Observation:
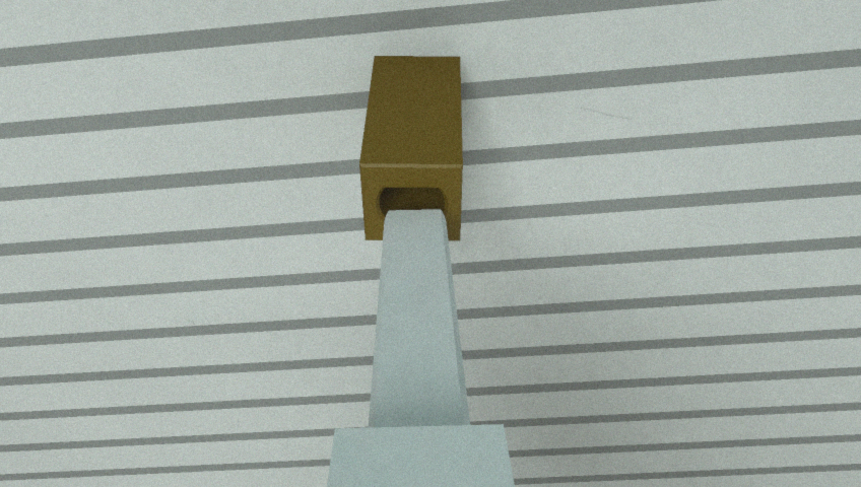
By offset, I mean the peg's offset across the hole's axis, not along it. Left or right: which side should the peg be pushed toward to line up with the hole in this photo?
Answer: left

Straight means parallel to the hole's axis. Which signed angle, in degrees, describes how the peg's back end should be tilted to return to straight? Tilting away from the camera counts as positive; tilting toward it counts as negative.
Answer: +19°

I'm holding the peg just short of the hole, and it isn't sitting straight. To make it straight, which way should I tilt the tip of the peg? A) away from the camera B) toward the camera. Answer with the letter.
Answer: B

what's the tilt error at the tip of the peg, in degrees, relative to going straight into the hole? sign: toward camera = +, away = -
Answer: -19°
